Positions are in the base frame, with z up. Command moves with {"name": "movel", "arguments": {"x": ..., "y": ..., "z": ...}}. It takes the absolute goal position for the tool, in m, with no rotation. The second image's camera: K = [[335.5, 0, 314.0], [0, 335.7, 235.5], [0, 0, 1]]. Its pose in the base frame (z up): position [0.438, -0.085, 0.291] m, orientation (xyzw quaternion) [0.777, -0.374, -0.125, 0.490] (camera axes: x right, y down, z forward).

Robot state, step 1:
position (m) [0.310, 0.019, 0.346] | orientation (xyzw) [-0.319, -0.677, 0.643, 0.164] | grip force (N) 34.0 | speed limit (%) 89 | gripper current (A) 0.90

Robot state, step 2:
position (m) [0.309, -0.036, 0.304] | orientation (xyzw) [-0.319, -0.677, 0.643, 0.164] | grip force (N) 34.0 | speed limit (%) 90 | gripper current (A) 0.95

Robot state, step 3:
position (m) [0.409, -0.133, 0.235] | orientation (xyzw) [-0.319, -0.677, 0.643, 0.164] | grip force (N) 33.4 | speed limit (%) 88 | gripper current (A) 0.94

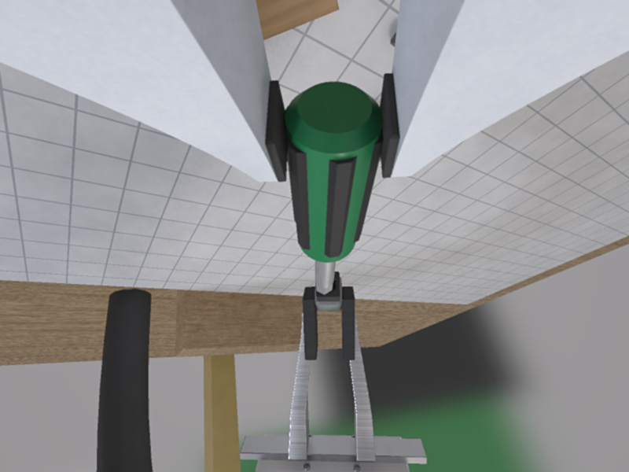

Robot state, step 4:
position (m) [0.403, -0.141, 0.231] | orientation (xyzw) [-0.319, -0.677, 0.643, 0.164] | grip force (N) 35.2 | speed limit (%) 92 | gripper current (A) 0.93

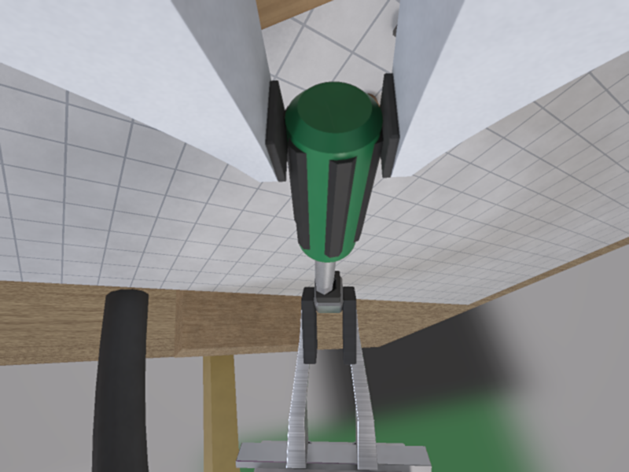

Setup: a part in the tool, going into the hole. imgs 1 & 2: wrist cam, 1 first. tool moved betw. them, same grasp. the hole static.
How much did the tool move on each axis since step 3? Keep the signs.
[-0.006, -0.008, -0.004]
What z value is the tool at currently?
0.231 m
